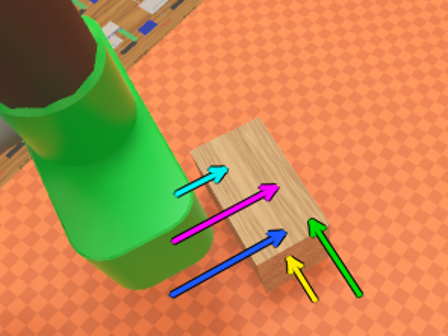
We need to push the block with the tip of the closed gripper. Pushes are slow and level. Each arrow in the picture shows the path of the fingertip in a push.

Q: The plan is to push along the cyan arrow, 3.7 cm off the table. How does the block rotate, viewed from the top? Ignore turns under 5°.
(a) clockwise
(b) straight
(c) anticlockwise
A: a
